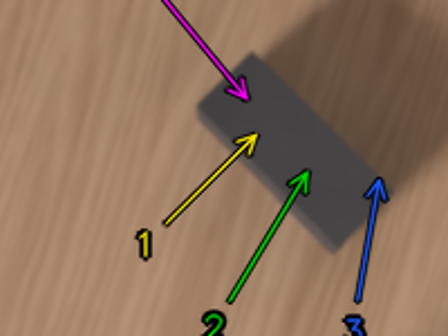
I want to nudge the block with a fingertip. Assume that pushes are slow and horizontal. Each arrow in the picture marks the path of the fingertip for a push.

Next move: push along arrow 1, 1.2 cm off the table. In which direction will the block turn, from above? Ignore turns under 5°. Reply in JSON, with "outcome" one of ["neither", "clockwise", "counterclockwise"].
{"outcome": "clockwise"}
